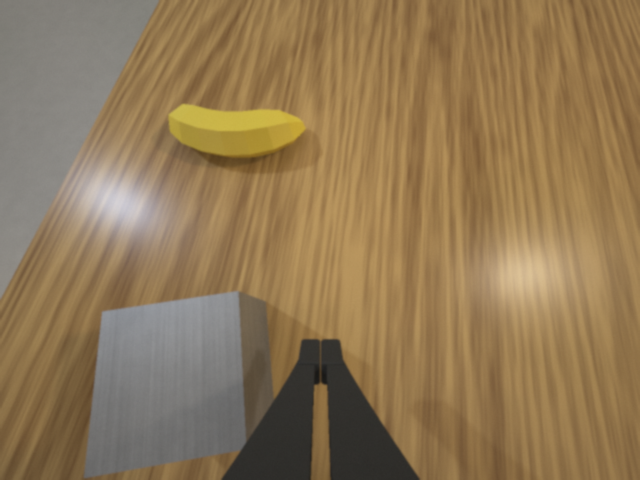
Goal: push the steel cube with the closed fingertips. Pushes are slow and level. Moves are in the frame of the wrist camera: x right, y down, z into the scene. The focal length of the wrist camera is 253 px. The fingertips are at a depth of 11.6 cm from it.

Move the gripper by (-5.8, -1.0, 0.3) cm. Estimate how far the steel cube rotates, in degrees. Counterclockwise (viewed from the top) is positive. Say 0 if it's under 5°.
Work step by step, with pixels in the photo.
The push goes from (320, 348) to (198, 323).
In the photo, it goes mostly left.
The center of mass is at (201, 363). Projected to the push's height, it's at (178, 372).
The push's line passes above the center of mass.
Pushing left, above the center of mass, turns it counterclockwise.
Answer: 27
